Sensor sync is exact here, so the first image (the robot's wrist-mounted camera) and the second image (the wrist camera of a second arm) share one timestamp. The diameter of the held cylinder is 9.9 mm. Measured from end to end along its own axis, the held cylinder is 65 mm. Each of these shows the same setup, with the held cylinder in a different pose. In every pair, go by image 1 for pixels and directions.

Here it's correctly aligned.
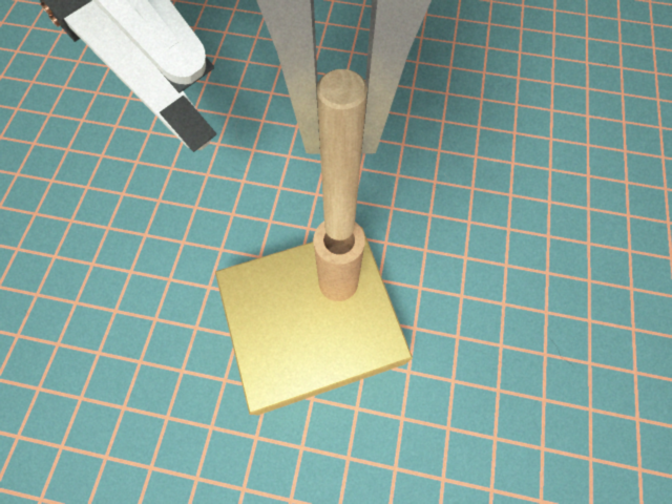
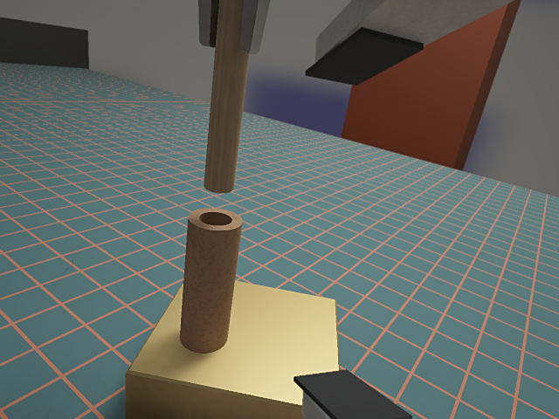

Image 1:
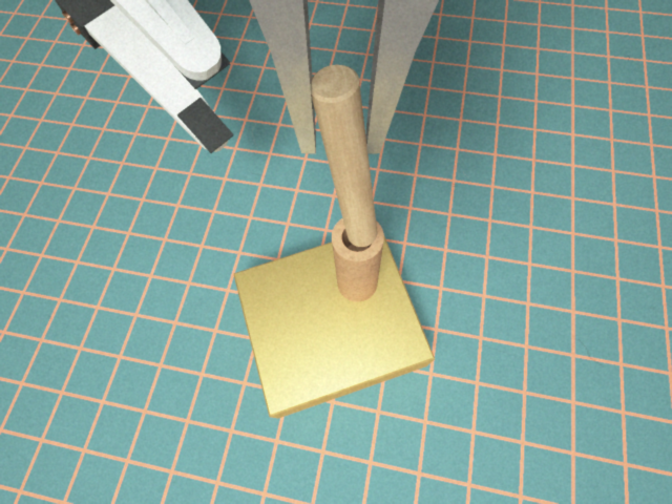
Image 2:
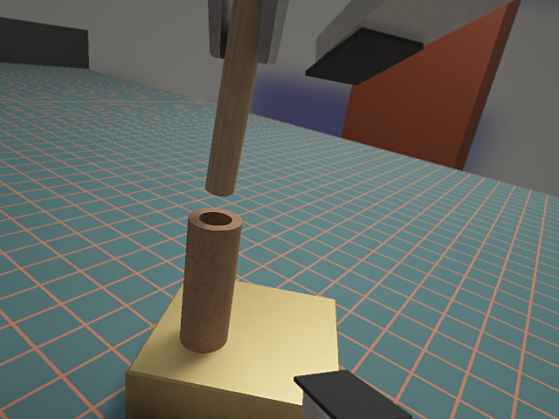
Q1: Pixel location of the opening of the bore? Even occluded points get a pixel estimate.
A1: [357, 237]

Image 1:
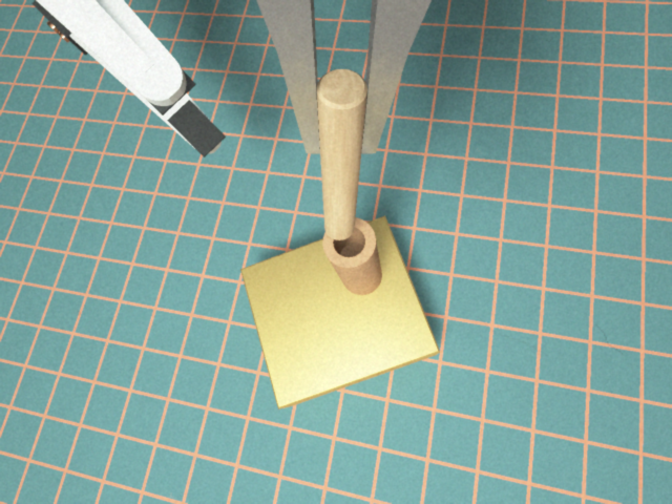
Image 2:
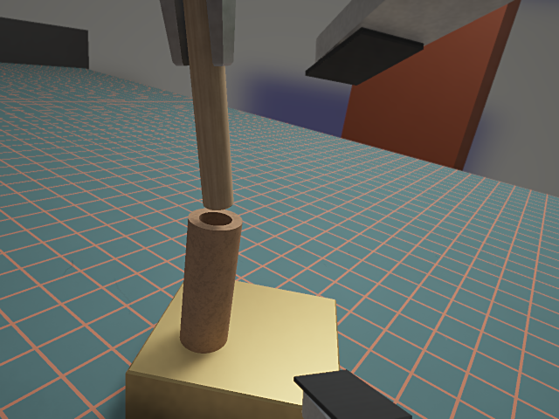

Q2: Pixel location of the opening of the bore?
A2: [349, 241]
